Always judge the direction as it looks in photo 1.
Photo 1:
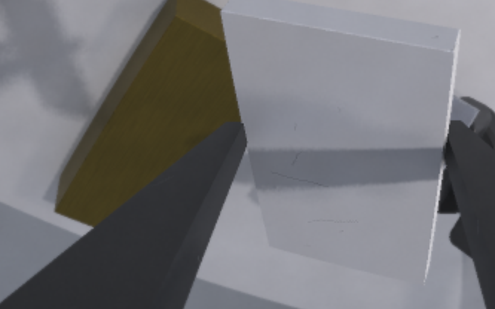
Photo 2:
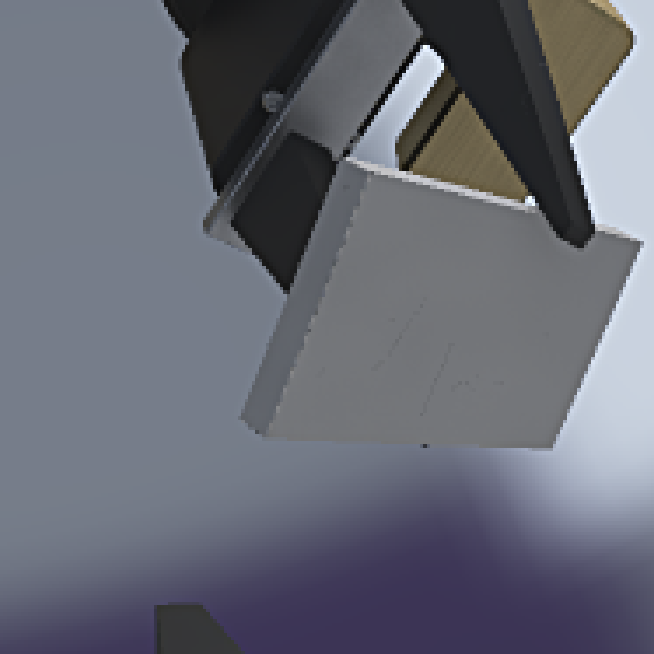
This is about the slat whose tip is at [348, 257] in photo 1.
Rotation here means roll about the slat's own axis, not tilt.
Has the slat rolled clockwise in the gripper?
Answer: yes
